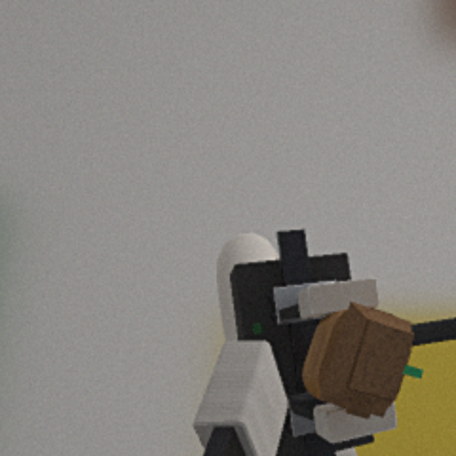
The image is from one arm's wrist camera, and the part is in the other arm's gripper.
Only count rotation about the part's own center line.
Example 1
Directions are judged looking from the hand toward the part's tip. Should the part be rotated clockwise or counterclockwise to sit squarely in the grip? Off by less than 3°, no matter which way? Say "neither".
clockwise
